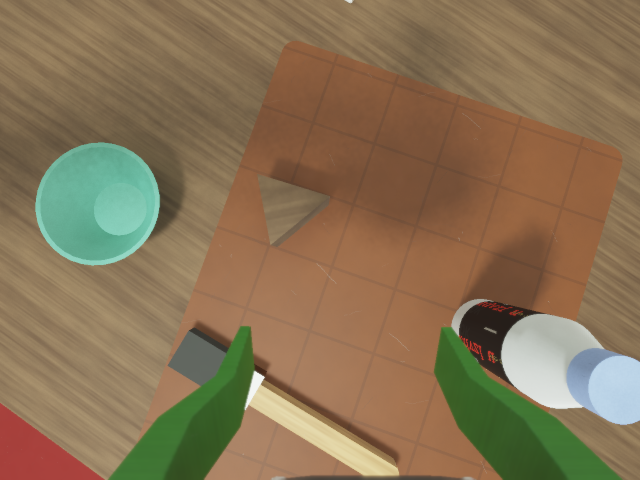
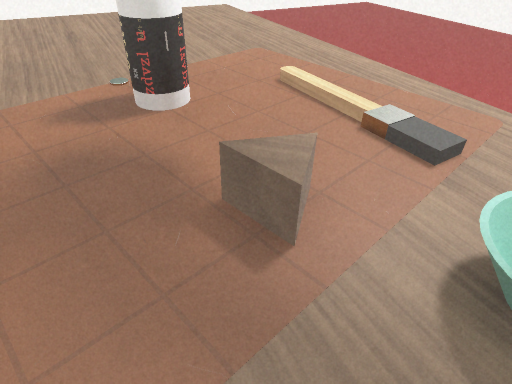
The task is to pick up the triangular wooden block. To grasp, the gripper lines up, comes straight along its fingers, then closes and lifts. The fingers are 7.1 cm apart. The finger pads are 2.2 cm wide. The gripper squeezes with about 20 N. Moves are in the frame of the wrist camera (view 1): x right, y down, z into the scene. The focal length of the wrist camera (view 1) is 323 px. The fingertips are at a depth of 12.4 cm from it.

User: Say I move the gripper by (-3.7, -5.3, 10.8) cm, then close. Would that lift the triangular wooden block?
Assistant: No

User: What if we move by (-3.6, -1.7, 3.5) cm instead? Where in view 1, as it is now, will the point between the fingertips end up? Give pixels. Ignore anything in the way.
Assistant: (267, 290)

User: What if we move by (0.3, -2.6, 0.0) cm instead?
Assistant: (354, 283)

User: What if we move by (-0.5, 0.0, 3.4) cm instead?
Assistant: (330, 326)

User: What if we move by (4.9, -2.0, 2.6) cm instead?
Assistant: (446, 288)
